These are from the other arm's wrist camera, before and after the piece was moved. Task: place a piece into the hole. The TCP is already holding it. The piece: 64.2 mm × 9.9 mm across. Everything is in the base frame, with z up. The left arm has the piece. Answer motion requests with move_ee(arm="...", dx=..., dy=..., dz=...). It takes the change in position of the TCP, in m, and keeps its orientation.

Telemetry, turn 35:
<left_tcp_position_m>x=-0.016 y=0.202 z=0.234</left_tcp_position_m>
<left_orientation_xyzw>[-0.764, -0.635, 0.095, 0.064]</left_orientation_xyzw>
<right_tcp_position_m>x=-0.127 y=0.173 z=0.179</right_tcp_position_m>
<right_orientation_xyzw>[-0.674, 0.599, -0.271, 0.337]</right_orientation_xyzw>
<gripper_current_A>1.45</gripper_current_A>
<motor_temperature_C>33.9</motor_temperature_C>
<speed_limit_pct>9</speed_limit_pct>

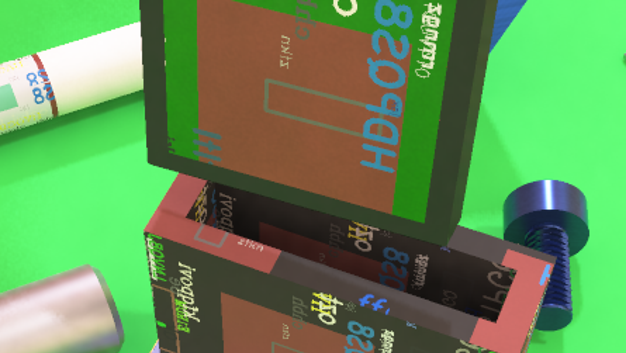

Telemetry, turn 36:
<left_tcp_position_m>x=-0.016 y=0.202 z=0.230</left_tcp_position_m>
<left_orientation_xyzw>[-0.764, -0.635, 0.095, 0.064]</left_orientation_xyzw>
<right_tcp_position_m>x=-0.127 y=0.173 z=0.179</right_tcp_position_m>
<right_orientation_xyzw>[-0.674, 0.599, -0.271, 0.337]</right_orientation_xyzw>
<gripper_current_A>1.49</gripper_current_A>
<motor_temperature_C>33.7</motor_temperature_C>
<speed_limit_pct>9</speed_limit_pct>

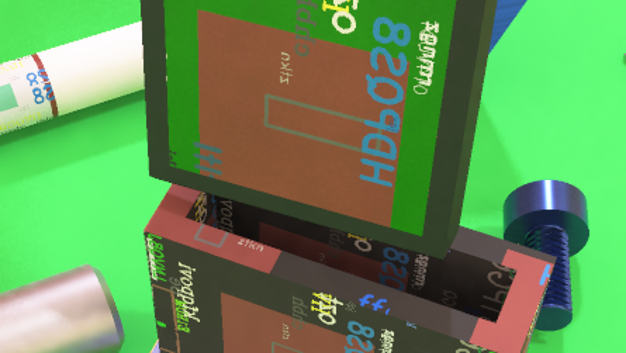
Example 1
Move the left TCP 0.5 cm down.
move_ee(arm="left", dx=0.000, dy=0.000, dz=-0.005)

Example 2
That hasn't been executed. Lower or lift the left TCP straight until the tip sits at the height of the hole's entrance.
move_ee(arm="left", dx=0.000, dy=0.000, dz=-0.008)
